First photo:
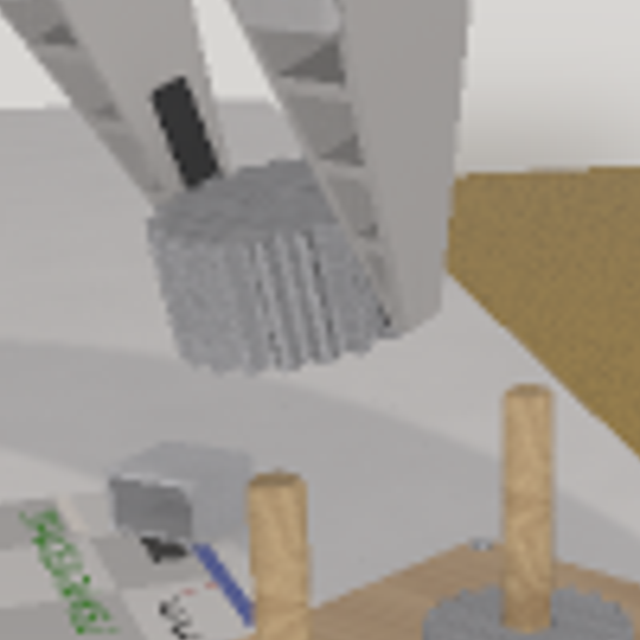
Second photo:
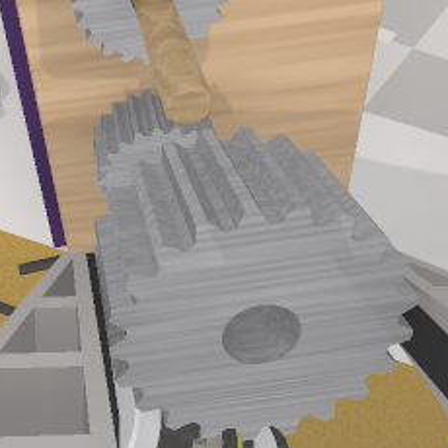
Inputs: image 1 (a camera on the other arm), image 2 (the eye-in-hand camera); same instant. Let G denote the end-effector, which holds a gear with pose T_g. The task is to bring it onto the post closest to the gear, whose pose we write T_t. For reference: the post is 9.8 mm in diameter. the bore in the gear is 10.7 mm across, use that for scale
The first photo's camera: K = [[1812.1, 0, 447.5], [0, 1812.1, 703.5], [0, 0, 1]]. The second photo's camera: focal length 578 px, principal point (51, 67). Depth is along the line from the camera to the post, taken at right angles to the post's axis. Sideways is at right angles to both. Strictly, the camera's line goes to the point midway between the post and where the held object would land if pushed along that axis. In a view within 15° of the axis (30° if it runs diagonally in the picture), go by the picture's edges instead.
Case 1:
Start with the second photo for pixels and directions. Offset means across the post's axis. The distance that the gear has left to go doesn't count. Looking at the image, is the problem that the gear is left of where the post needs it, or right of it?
It's left of it.
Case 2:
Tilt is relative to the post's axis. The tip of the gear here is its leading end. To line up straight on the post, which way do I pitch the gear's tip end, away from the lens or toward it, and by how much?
Toward the lens, 11°
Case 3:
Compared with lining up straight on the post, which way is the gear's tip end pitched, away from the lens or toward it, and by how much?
Away from the lens, 11°
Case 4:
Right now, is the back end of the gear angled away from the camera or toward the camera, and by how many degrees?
Toward the camera, 11 degrees
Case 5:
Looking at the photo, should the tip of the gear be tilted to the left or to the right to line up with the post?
To the right.
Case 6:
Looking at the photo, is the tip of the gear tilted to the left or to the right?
To the left.
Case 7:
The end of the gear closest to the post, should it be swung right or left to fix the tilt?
It should be swung right.
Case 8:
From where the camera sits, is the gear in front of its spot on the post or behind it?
behind
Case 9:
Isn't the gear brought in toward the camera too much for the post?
No
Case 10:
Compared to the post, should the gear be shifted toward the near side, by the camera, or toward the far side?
Toward the near side, 7.5 mm.
